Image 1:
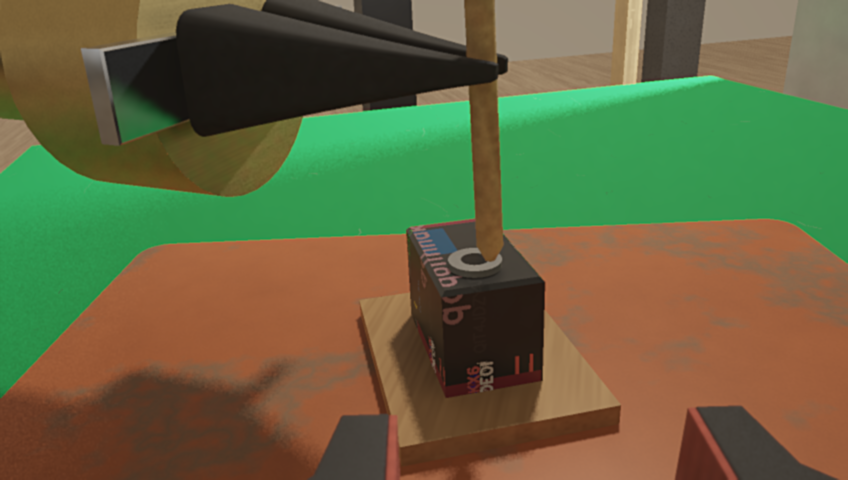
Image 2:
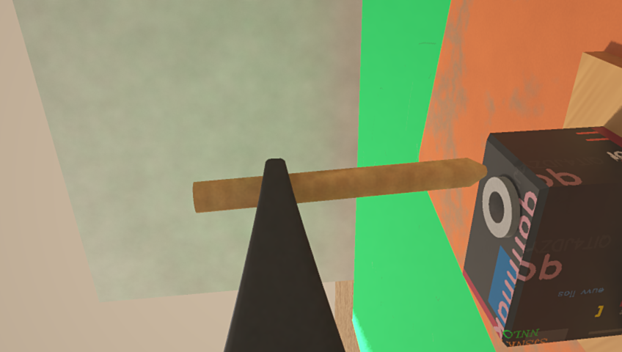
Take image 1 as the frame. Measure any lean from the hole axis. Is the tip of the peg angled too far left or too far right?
Too far right
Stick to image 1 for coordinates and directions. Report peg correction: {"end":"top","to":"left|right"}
{"end":"top","to":"right"}
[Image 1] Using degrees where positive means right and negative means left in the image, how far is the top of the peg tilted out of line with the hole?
-2°
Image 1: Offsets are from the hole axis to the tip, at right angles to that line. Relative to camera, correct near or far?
Far
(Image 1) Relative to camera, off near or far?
Near
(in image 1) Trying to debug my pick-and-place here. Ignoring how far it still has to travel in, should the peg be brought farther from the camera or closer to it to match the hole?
Farther
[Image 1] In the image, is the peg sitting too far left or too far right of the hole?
Right
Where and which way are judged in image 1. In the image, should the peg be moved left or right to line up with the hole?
Left
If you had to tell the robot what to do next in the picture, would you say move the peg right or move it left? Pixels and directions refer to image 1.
I'd say move it left.
